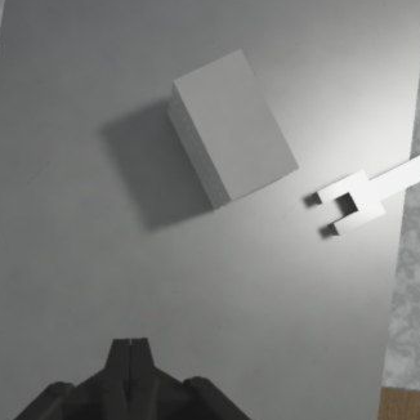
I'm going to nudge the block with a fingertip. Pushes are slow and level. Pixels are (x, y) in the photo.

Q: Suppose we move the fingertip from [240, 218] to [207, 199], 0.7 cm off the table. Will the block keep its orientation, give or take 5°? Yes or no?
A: No
